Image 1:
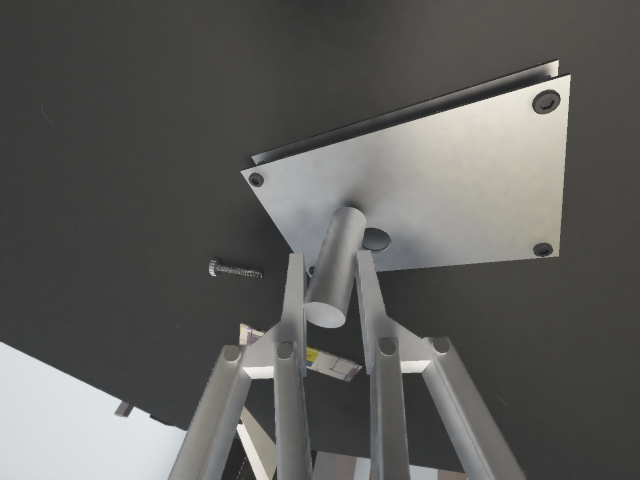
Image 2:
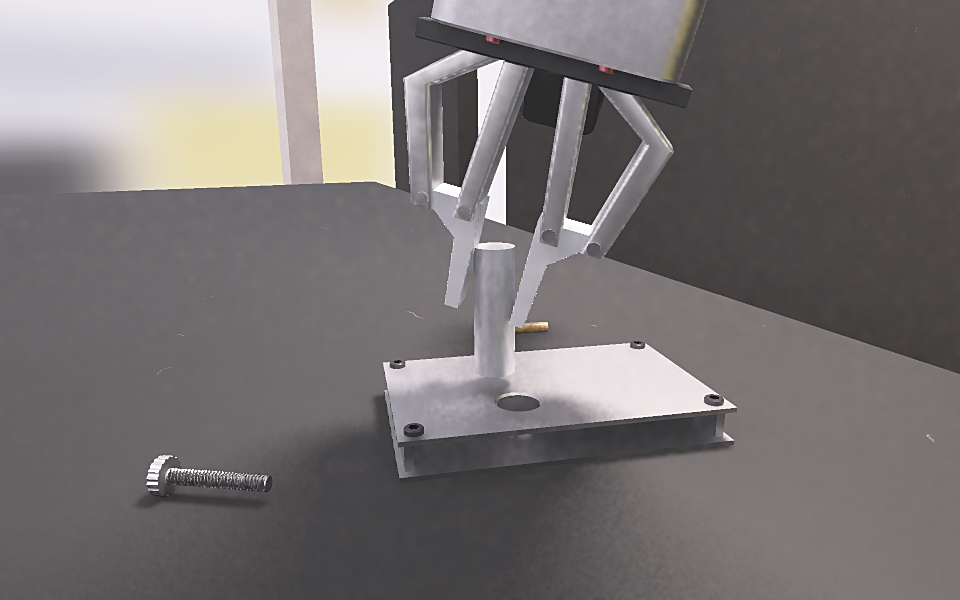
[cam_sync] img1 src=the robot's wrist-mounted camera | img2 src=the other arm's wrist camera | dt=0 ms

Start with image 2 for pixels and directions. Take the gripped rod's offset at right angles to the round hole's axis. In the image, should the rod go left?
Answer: No
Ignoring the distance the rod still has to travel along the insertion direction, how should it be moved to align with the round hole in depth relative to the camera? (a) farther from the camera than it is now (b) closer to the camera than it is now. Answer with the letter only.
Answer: b
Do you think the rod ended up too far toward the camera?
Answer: No
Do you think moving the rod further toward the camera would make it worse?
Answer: No
